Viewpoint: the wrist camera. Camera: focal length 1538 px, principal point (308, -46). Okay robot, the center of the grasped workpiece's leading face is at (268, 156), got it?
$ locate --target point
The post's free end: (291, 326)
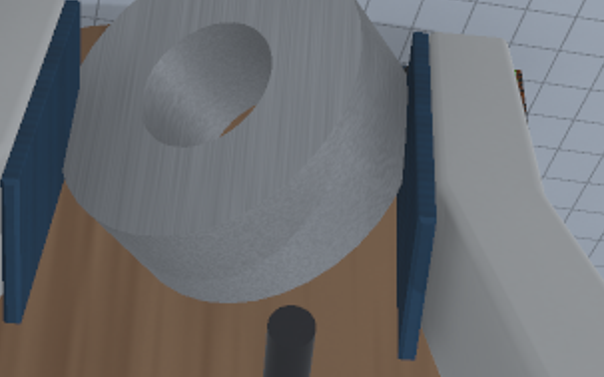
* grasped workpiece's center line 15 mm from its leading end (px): (211, 89)
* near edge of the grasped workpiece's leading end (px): (259, 301)
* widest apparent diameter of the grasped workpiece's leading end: 324 px
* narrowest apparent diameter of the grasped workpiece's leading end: 237 px
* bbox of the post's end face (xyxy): [267, 305, 315, 348]
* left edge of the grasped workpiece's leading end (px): (129, 184)
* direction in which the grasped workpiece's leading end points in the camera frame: [0.43, 0.61, 0.67]
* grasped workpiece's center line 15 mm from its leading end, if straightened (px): (273, 78)
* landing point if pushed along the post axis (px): (255, 323)
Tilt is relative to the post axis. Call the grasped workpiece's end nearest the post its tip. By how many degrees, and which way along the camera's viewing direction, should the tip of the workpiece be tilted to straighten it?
5° toward the camera
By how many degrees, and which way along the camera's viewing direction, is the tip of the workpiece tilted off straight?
5° away from the camera
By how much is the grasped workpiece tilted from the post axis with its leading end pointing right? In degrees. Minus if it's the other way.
29
